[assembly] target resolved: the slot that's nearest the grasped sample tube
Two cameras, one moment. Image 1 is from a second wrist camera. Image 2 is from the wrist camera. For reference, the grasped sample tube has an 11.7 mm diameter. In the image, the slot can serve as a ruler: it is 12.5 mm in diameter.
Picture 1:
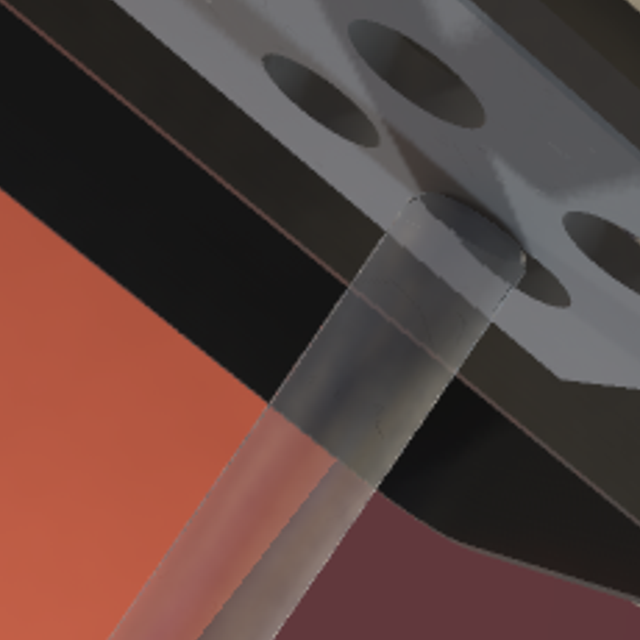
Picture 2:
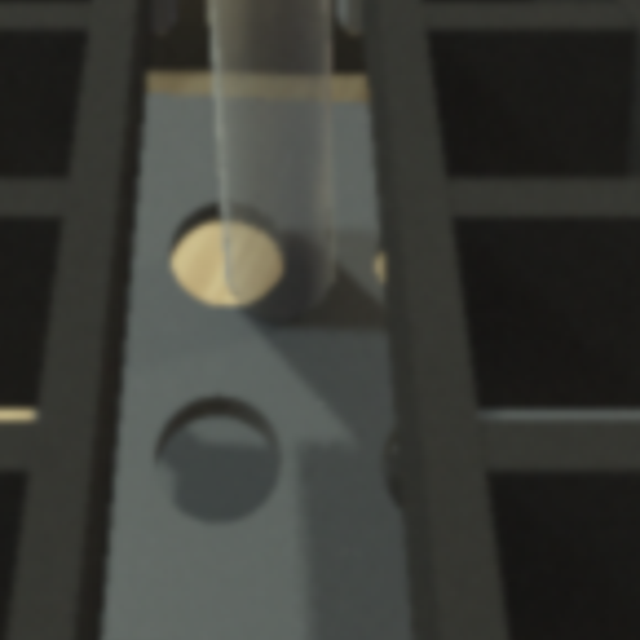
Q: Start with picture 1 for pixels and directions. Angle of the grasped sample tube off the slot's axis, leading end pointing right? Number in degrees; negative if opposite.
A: -3
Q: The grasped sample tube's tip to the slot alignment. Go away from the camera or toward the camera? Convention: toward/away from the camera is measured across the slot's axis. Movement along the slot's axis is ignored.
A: Away
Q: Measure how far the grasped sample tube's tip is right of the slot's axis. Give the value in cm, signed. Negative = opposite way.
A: -0.5
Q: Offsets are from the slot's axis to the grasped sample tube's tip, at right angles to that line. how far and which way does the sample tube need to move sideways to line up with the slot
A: 5 mm right
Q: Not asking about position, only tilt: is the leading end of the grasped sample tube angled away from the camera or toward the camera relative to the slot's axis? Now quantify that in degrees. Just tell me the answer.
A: Toward, 1°
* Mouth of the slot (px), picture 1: [510, 264]
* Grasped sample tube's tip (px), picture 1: [472, 227]
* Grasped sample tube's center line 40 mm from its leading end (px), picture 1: [208, 611]
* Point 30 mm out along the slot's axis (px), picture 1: [301, 534]
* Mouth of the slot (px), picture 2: [227, 252]
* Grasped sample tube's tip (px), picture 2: [279, 273]
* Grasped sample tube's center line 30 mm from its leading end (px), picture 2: [272, 75]
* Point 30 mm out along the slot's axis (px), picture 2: [235, 56]
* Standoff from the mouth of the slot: 0.0 cm
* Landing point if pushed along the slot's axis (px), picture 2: [279, 276]
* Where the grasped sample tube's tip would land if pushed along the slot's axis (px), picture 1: [475, 222]
